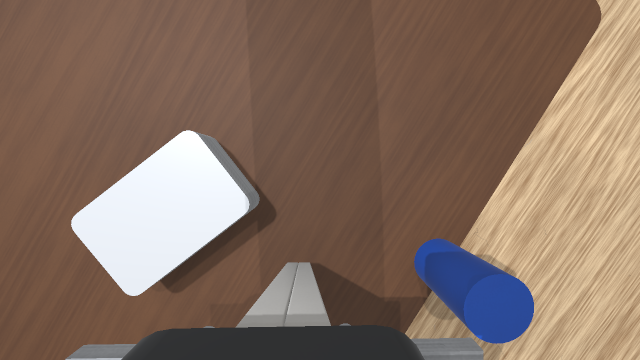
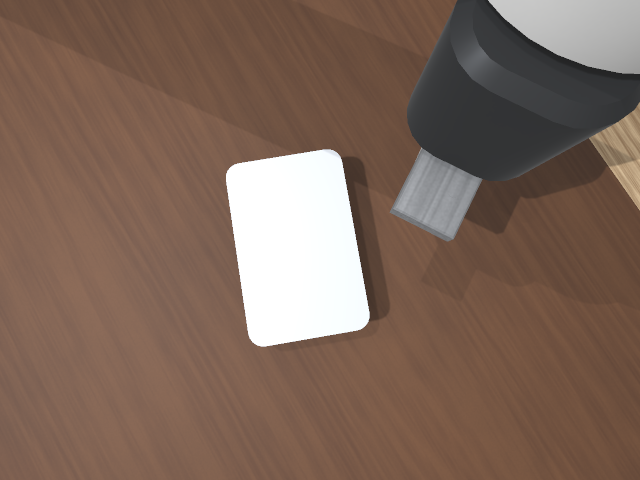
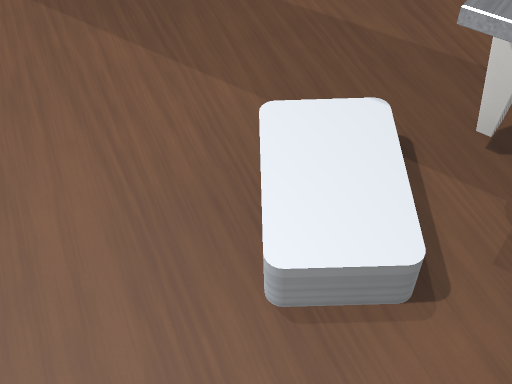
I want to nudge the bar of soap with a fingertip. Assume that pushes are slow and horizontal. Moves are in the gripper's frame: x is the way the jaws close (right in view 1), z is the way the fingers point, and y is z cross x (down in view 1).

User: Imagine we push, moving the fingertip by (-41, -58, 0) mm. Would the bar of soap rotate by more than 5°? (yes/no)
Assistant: yes
